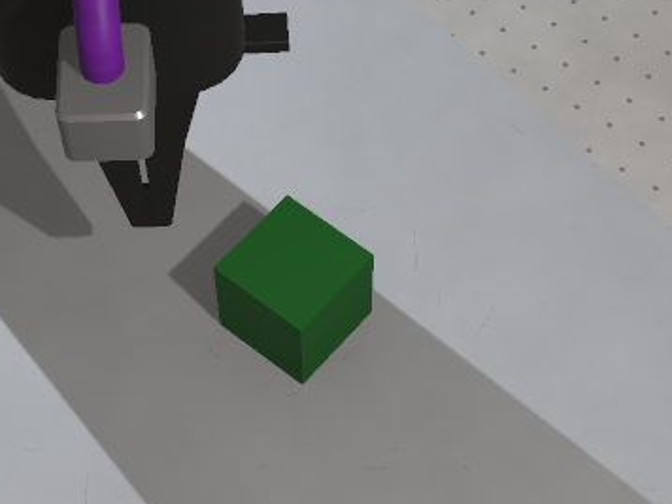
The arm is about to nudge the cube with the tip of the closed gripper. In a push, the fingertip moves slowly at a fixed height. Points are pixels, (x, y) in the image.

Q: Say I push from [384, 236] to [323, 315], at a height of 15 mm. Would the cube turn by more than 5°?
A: Yes
